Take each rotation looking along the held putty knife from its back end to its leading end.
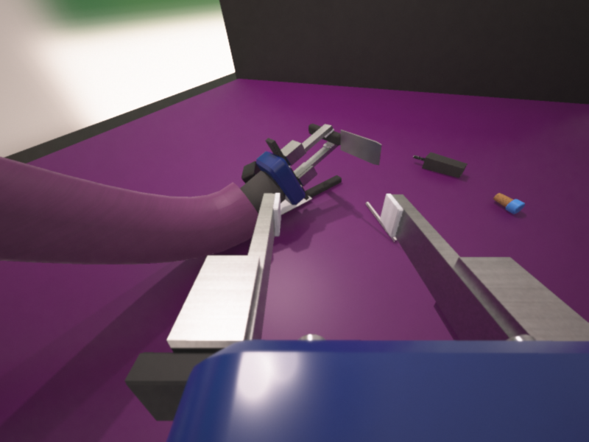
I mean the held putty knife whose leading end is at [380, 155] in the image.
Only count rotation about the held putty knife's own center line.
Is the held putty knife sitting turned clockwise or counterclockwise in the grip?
counterclockwise
